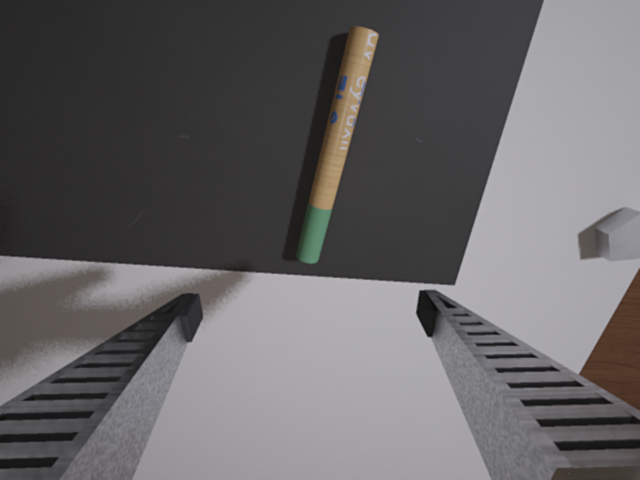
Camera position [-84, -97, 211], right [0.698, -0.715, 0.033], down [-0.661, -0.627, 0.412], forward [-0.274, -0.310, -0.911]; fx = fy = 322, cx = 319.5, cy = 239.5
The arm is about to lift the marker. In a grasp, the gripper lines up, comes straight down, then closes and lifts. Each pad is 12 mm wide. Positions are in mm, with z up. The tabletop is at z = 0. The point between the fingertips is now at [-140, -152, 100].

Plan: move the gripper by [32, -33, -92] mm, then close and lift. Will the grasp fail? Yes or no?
Yes

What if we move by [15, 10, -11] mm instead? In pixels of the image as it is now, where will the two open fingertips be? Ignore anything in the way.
[211, 254] and [422, 251]

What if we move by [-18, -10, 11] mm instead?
[187, 362] and [406, 357]
